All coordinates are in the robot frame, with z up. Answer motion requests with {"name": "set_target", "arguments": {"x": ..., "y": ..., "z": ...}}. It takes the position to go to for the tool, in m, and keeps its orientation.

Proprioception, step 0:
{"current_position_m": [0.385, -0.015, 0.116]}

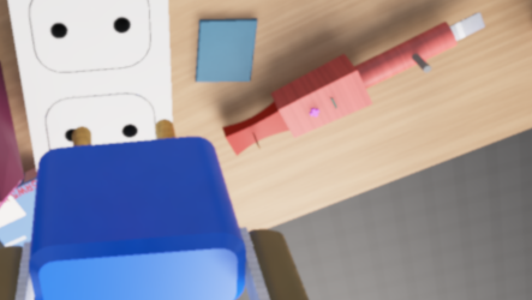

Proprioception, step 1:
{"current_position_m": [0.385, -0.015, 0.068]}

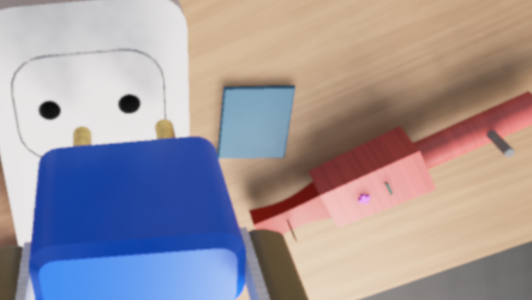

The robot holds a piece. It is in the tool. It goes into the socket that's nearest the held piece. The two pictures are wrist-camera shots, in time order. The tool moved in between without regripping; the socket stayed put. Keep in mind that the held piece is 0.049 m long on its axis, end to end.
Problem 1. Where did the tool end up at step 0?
[0.385, -0.015, 0.116]

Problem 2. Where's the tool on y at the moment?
-0.015

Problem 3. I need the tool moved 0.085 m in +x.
{"name": "set_target", "arguments": {"x": 0.470, "y": -0.015, "z": 0.068}}
